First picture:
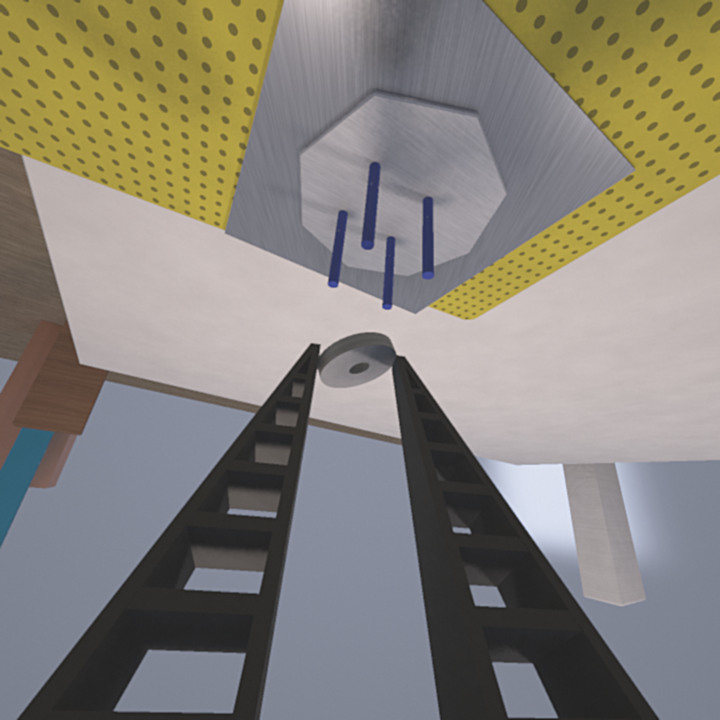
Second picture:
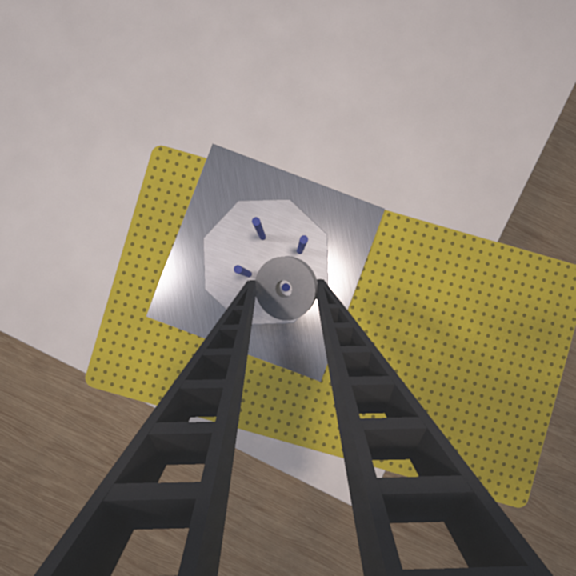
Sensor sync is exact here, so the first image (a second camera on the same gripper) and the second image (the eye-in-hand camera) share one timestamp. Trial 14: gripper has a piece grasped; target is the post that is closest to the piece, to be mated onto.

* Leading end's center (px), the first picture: (354, 355)
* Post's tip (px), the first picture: (367, 245)
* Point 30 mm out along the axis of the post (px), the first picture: (362, 293)
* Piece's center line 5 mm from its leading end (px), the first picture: (358, 365)
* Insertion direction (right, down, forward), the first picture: [0.08, -0.91, 0.40]
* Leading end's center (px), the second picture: (287, 287)
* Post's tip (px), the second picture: (285, 287)
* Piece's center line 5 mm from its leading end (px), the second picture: (284, 288)
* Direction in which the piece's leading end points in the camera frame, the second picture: [0.35, -0.15, 0.93]
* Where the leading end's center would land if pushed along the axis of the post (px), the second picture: (287, 288)
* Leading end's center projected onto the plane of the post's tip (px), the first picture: (365, 243)
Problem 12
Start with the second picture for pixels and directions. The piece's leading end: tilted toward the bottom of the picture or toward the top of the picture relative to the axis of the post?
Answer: Up
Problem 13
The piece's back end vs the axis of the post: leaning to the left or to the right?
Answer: Left
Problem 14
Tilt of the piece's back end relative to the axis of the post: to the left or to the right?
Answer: Left
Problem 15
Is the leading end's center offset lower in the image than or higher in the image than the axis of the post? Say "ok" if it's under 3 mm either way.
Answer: ok
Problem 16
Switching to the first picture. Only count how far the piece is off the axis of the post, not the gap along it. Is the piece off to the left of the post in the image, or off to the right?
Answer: It's off to the left.
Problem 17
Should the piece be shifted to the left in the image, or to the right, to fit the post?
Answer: It should be shifted to the right.
